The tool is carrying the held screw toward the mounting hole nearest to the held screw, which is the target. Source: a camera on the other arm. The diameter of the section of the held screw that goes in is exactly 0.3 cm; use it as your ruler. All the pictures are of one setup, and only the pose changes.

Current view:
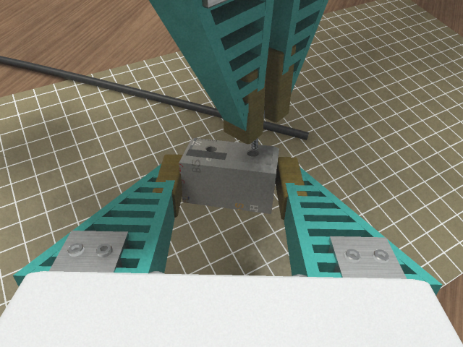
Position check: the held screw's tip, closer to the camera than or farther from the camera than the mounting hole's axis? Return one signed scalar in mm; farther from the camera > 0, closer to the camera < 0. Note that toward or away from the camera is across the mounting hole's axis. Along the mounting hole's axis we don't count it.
3

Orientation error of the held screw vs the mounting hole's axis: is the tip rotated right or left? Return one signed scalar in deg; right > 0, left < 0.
2

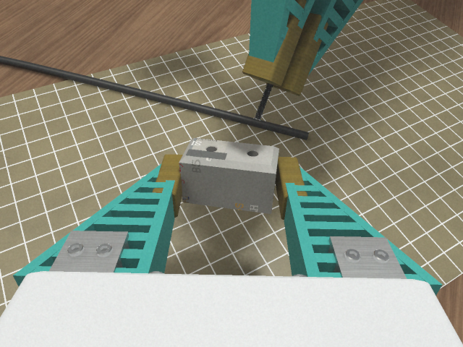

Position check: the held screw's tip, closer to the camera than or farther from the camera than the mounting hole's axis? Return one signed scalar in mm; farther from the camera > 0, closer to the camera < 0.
1

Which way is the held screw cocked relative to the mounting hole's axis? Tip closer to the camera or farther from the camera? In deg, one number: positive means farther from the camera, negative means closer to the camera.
-24

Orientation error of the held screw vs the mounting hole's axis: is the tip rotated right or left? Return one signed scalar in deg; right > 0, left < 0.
-17

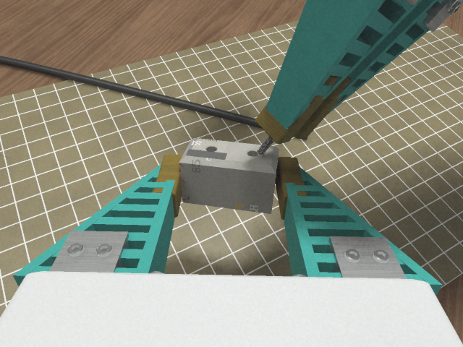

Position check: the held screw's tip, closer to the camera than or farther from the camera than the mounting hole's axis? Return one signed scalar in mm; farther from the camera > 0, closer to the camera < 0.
-3

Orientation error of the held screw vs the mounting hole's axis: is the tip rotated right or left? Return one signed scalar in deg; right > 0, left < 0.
-31
